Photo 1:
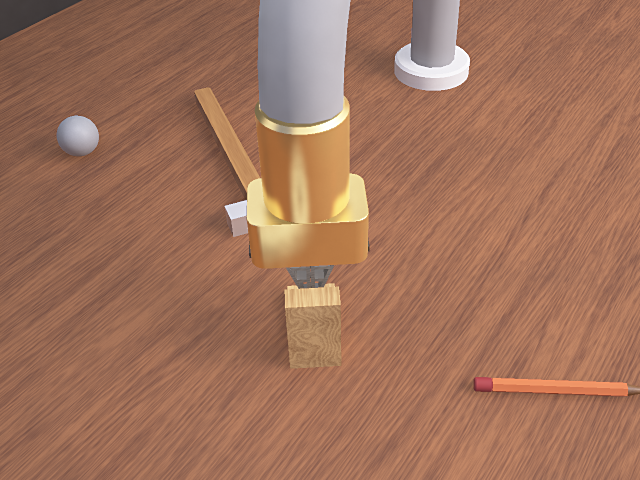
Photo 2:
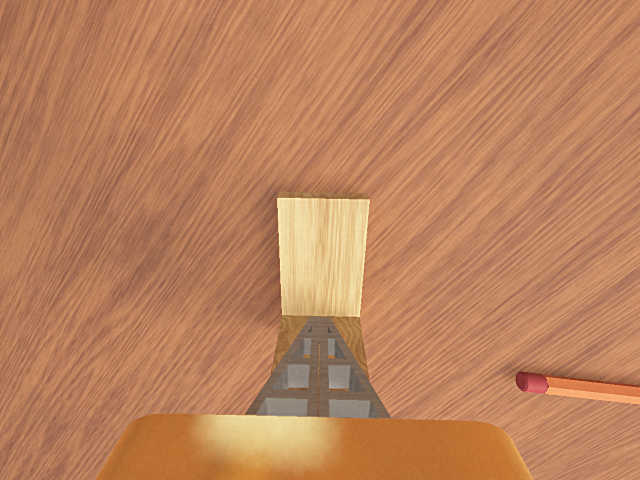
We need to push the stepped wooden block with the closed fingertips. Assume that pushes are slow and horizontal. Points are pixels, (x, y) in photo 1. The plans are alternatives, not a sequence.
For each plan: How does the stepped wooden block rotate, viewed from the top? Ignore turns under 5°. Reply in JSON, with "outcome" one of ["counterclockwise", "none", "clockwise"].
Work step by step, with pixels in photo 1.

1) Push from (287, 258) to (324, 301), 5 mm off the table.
Center of mass: (313, 324)
Looking along the push, its line passes 29 mm left of the center of mass.
Pushing on the left turns it clockwise.
Answer: {"outcome": "clockwise"}

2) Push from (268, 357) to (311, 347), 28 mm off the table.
Center of mass: (313, 324)
Looking along the push, its line passes 24 mm right of the center of mass.
The fingertip meets that side 77° from head-on, so it slides along it, and the force ends up near the center of mass.
Answer: {"outcome": "none"}
